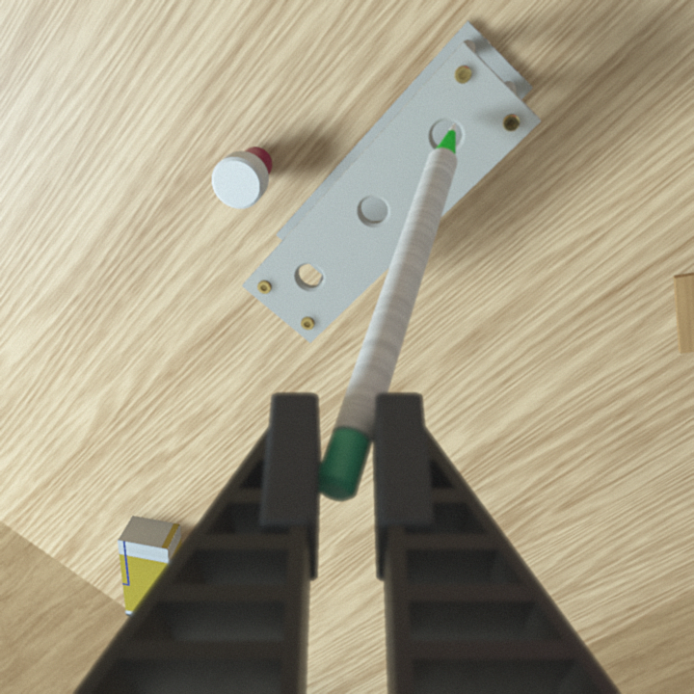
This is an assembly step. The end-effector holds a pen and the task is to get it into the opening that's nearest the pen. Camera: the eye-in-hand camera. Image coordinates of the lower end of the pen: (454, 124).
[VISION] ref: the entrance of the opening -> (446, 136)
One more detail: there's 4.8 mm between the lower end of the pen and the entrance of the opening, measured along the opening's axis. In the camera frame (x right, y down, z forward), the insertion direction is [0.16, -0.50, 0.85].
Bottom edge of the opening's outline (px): (445, 151)
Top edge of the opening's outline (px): (447, 120)
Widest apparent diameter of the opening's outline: 31 px
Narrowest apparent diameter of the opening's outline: 30 px
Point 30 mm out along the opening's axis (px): (440, 167)
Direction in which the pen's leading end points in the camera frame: [0.27, -0.73, 0.62]
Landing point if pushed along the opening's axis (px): (455, 120)

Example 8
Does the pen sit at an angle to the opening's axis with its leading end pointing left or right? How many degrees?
Right, 6.6 degrees

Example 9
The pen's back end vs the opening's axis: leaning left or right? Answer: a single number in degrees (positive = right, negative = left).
-6.6

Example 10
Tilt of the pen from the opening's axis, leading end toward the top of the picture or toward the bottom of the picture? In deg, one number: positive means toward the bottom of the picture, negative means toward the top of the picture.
-18.5

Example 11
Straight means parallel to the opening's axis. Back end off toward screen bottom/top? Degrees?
Toward screen bottom, 18.5°

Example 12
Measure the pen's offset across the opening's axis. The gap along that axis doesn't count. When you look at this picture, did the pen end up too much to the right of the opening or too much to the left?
right

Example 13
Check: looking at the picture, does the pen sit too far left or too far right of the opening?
Too far right

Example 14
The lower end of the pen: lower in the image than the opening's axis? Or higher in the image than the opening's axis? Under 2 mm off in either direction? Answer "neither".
Higher

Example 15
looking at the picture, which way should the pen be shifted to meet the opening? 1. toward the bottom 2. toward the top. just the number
1
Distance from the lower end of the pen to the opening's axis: 4.9 mm
